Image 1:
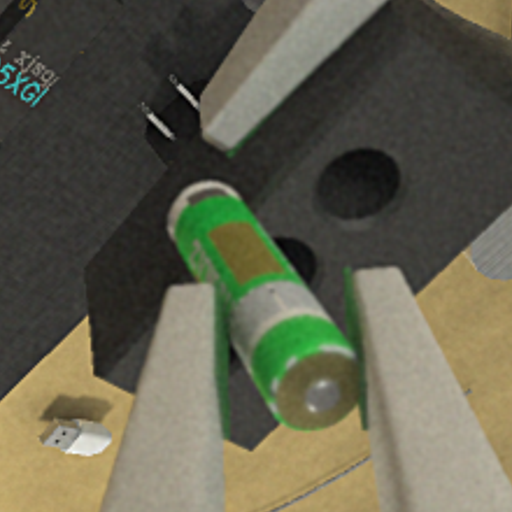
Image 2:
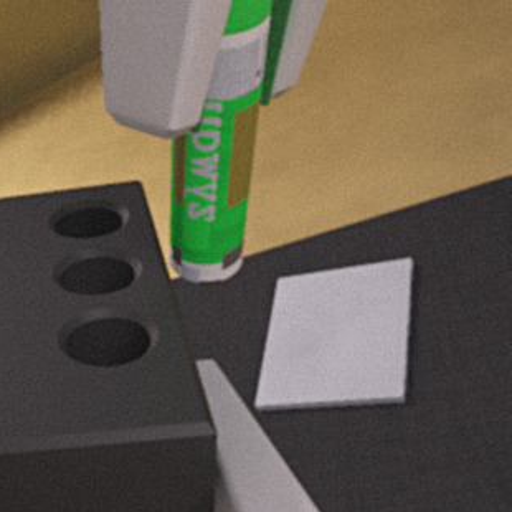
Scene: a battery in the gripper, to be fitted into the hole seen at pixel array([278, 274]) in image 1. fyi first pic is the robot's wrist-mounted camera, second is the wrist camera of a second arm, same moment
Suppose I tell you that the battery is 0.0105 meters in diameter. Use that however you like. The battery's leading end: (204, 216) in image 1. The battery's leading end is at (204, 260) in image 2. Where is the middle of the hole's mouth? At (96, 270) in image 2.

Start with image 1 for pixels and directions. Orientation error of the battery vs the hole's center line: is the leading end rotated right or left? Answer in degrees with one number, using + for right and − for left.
-10
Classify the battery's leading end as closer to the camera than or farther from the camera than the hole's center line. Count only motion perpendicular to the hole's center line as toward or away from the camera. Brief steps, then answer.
Image 1: leading end at (204, 216), hole at (278, 274)
Image 2: leading end at (204, 260), hole at (96, 270)
Let g be the gap along the axis, d the offset away from image 1's camera, and s the offset to the right in image 1
s ≈ -7.7 mm
In image 1 it looks -10.5 mm out along the axis: 0.62 g + 0.78 d + 0.03 s = -10.5
In image 2 it looks 16.0 mm across the axis (right is positive): -0.82 d - 0.57 s = 16.0
Solving: g = 1.3 mm, d = -14.2 mm
So: closer
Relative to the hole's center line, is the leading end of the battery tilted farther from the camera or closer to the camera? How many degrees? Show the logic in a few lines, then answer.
Leading end at (204, 216)
30 mm back along its center line: (275, 324)
If it were straight, that would be at (240, 360)
The difference has a component of 21.7 px closer to the camera
At about 6.54 px/mm, that's 21.7 / 6.54 = 3.3 mm
Its tail end leans asin(3.3 / 30) = 6° that way, so its leading end points farther from the camera
So: farther, 6°
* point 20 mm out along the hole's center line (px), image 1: (307, 365)
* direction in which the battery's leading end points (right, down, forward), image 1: [-0.22, -0.47, 0.85]
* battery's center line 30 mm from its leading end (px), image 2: (217, 72)
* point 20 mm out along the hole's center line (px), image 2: (88, 146)
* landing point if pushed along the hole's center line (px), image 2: (204, 266)
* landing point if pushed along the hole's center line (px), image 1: (203, 212)
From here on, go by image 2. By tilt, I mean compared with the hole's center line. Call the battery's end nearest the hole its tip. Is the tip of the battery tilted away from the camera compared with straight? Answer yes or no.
yes
